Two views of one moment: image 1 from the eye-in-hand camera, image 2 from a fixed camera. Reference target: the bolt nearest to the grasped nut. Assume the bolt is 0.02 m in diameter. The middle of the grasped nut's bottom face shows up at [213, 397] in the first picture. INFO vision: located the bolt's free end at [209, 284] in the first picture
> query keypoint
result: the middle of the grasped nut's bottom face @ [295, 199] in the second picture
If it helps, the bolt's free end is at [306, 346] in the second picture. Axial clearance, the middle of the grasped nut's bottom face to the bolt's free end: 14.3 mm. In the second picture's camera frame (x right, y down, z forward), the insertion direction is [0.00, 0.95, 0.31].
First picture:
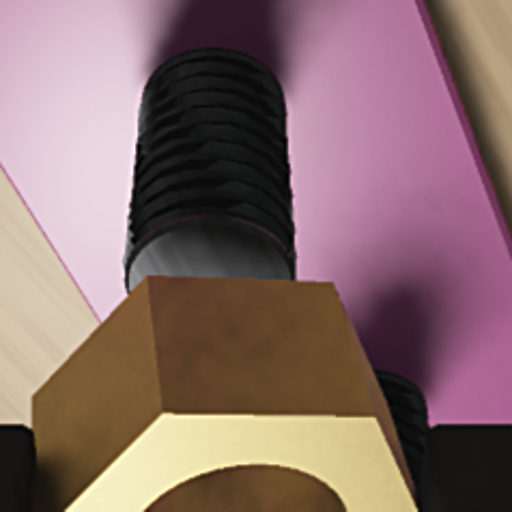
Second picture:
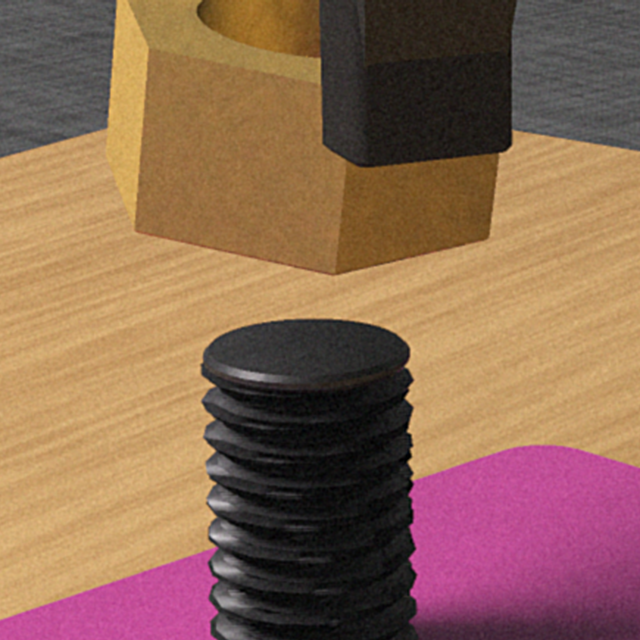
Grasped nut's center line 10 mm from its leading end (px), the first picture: [227, 479]
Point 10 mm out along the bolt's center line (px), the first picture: [208, 357]
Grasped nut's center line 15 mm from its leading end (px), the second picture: [310, 42]
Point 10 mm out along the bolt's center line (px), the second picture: [303, 242]
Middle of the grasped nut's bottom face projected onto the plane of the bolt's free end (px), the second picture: [299, 349]
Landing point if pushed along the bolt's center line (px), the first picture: [215, 290]
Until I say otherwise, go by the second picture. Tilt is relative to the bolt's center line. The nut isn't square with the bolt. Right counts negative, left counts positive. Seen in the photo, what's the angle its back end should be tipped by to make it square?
7°
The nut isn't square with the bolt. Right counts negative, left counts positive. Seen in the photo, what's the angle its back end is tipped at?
-7°
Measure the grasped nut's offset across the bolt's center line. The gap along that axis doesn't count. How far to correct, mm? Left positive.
-0.7 mm
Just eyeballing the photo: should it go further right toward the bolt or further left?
It should go further right.
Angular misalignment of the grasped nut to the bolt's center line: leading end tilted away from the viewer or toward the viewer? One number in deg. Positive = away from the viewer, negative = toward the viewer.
6
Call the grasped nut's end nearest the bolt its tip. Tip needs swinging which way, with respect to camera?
Toward the camera.
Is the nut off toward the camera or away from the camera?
toward the camera
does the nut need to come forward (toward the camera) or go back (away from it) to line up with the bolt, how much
back, 0.9 mm
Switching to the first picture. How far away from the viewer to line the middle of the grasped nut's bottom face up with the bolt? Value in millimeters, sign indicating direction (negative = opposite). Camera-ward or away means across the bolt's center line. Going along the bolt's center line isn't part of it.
-1.0
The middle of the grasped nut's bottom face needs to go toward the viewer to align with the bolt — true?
Yes
